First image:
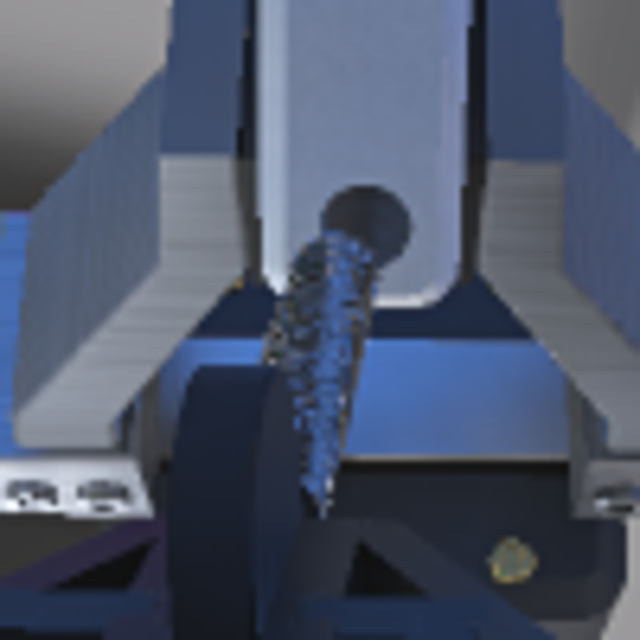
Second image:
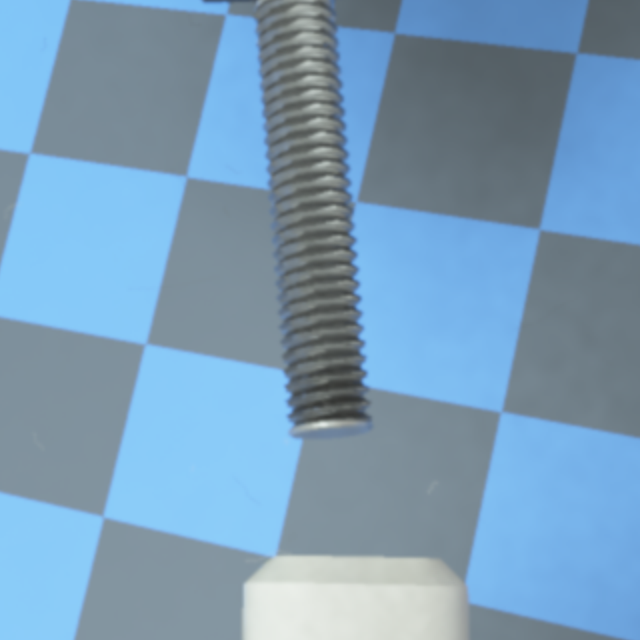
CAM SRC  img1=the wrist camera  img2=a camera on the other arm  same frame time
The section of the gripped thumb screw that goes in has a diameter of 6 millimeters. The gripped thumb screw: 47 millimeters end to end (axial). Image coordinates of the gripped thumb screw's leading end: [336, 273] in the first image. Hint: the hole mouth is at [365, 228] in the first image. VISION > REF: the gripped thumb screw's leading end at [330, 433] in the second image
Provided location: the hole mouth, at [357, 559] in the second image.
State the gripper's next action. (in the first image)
Swing the gripped thumb screw's tail end 5° right, pivoting on its tip. Shift the gripped thumb screw 1.8 mm right. Then guide it straight in.
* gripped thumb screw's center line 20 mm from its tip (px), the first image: [296, 412]
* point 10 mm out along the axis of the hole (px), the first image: [363, 287]
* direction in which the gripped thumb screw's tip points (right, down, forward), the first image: [-0.01, -0.44, 0.90]
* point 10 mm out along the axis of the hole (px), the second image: [357, 411]
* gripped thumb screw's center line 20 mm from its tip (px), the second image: [306, 154]
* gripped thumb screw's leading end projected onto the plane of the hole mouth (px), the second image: [329, 558]
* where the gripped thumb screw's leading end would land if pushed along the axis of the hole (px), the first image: [339, 224]
